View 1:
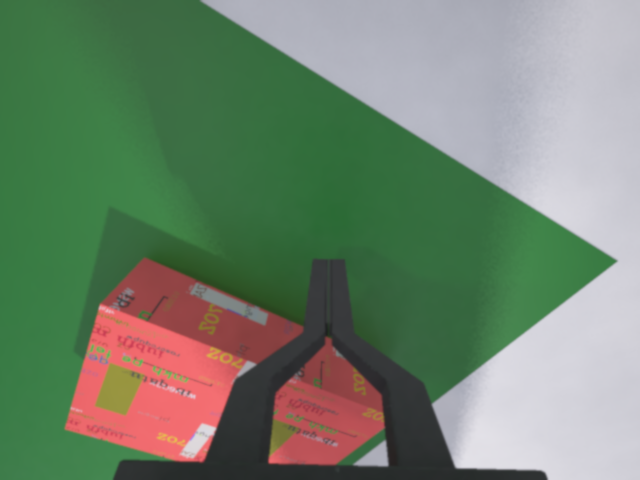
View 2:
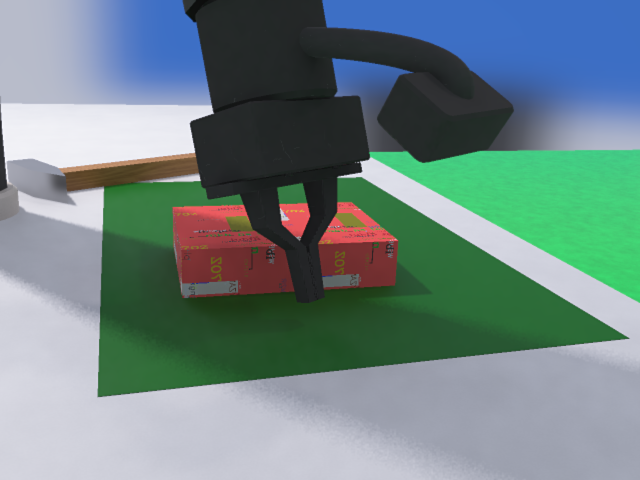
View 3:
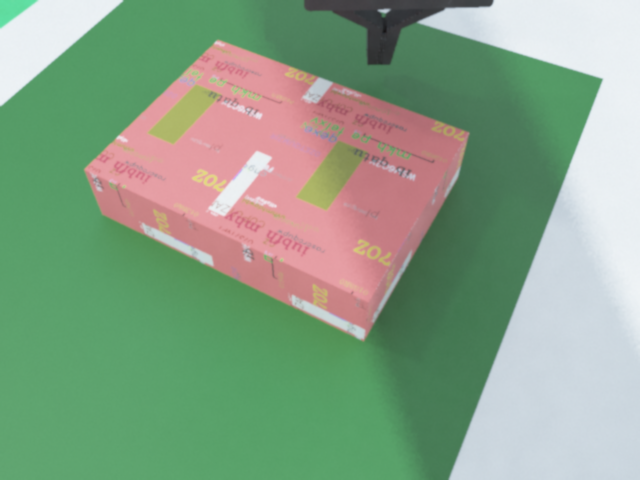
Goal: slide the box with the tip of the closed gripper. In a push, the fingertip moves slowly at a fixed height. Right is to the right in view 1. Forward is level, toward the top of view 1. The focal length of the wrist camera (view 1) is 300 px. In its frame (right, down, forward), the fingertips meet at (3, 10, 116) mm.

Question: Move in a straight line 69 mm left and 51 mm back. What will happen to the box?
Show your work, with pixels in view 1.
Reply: The push goes from (328, 266) to (181, 351).
In view 1, it goes mostly left.
The center of mass is at (232, 394).
The push's line passes above the center of mass.
Pushing left, above the center of mass, turns it counterclockwise.
Answer: It slides, and turns counterclockwise by about 30° (seen from above).

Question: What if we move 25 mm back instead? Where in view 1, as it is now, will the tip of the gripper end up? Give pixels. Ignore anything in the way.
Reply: (327, 315)

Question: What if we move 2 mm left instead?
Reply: (324, 266)
